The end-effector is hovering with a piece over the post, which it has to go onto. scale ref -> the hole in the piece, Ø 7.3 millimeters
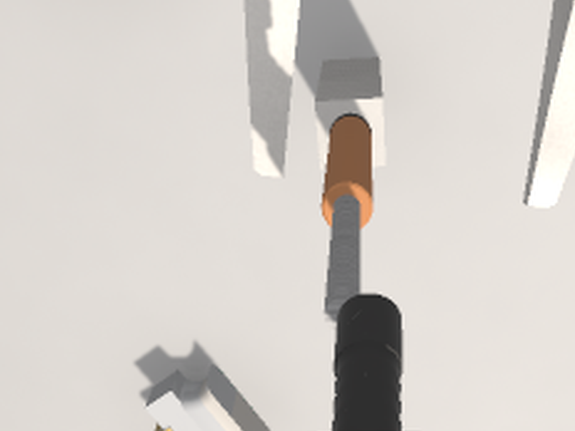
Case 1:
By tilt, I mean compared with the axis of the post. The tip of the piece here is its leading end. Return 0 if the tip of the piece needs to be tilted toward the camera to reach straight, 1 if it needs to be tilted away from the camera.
1
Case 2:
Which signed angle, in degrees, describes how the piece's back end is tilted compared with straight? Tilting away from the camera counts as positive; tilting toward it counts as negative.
+9.3°
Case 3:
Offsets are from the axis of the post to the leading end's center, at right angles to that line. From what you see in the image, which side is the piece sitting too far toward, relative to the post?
The right
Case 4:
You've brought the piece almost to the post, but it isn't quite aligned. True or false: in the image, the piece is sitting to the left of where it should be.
False
